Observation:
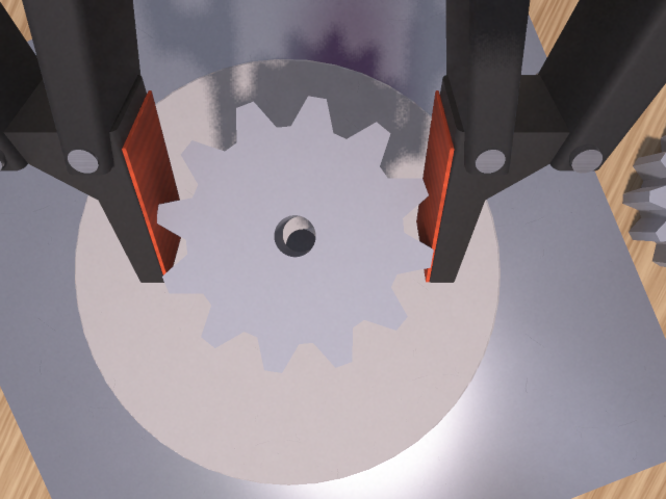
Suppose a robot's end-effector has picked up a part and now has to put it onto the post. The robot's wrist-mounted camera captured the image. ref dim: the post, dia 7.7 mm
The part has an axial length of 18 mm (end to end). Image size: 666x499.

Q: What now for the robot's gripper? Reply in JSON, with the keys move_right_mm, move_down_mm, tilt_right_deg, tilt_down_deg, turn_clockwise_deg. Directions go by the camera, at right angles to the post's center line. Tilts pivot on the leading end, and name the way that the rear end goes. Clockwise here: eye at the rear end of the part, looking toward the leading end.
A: {"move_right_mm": -0.8, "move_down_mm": 2.8, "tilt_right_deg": -3, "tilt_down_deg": 0, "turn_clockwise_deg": 0}
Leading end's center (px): [300, 234]
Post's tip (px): [302, 245]
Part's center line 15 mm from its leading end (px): [296, 235]
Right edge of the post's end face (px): [317, 245]
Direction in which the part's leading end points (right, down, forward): [0.00, -0.05, 1.00]

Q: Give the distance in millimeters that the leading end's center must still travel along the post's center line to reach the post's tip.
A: Can't tell exactly from nearly end-on: probably 1 to 15 mm. A look from the side would settle it.
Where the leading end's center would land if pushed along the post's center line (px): [305, 233]
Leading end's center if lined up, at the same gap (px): [297, 247]
